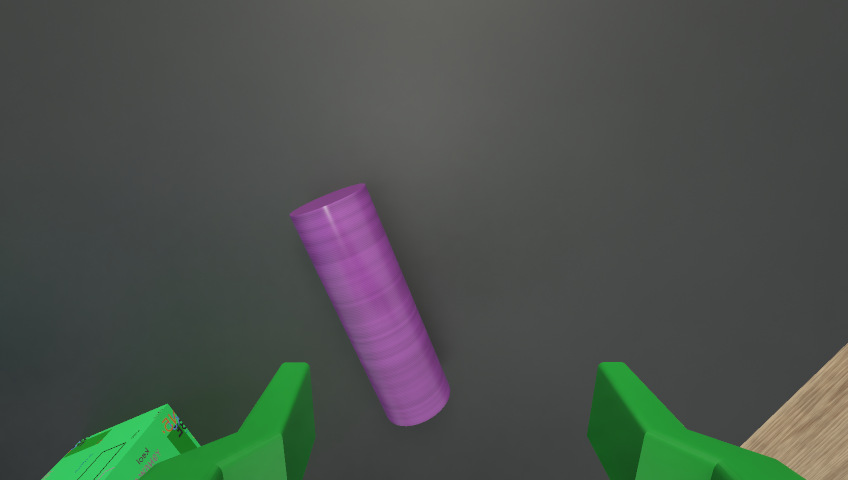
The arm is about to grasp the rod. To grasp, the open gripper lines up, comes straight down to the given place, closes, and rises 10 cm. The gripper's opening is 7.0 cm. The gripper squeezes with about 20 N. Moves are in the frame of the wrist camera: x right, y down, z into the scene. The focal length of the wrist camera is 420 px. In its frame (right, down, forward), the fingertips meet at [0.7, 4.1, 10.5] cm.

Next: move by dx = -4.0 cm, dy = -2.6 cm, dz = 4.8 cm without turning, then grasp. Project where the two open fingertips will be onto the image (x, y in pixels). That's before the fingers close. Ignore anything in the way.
[237, 279] and [431, 280]

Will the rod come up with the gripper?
Yes.
